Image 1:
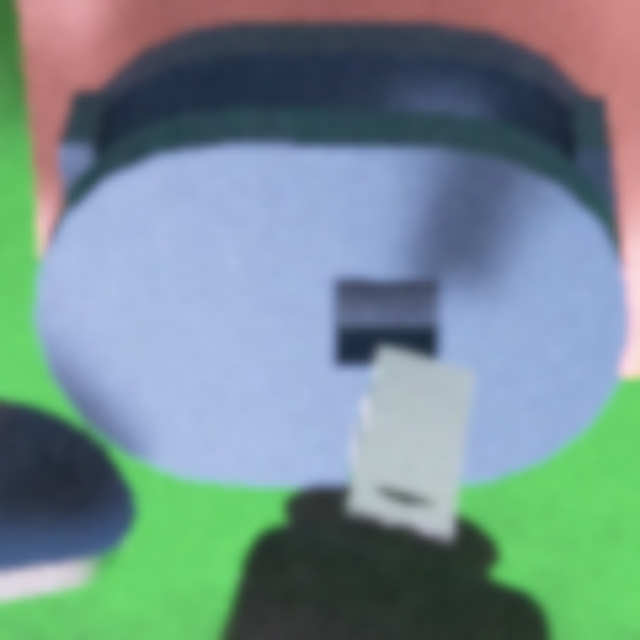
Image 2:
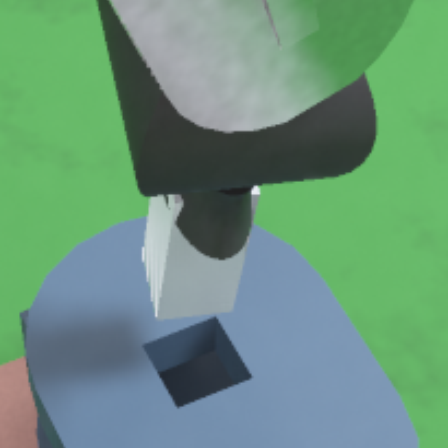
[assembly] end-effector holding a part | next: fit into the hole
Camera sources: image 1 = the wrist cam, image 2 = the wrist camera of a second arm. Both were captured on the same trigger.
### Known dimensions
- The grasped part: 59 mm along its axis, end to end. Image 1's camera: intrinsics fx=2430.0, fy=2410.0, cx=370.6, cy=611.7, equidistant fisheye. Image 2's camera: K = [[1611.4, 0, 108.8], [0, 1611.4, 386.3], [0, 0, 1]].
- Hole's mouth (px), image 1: (386, 323)
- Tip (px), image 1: (415, 393)
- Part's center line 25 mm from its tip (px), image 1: (379, 605)
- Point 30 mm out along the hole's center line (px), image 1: (377, 545)
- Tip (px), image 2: (186, 285)
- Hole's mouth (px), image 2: (197, 361)
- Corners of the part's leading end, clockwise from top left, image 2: (142, 257), (216, 249), (231, 313), (156, 322)
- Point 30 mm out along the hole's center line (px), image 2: (200, 174)
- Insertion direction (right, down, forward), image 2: [0.03, 0.54, 0.84]
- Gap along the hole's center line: 10.3 mm
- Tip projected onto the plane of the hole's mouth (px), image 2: (186, 343)
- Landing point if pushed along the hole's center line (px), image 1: (417, 323)
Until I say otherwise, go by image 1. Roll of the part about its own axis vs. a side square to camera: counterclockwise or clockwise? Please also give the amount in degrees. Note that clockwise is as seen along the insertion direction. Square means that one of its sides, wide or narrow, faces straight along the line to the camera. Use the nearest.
Clockwise, 7 degrees
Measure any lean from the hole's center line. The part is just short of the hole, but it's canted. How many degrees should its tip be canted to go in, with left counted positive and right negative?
+5°
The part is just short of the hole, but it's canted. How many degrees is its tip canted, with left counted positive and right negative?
-5°
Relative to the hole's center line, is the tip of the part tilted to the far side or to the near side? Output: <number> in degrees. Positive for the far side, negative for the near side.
-4
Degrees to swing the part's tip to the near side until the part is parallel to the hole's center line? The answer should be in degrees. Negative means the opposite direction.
-4
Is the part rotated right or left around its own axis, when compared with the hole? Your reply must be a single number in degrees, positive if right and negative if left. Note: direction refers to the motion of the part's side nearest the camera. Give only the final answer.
14
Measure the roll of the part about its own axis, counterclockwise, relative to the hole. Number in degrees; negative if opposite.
-14
